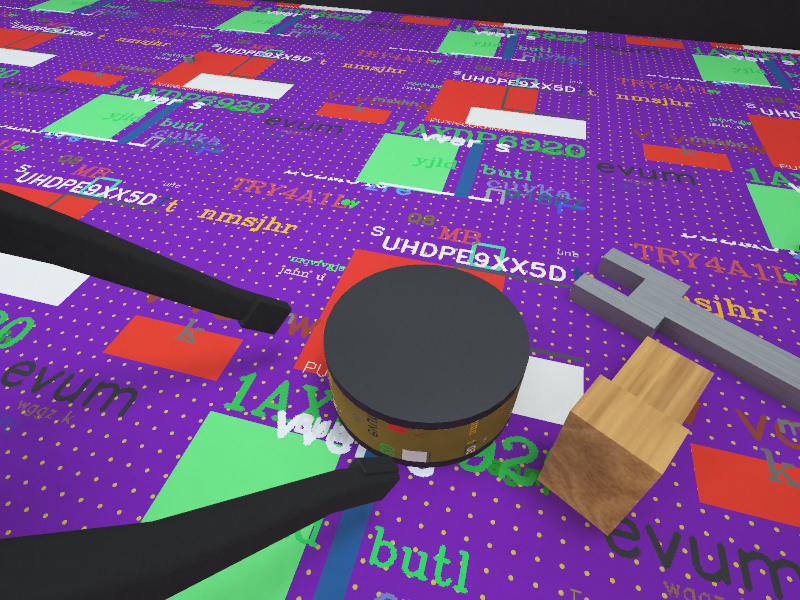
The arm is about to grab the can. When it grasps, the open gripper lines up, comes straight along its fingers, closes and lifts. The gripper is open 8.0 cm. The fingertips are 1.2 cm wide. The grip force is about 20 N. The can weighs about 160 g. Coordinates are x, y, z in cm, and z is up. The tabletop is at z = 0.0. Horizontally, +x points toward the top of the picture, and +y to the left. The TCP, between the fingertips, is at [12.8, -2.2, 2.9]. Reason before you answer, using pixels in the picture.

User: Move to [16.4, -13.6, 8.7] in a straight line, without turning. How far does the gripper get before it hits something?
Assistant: Path of the gripper's tip: [325, 387] to [637, 211]
Height above the table: 2.9 cm to 8.7 cm
Nothing is in the way.
Answer: All the way
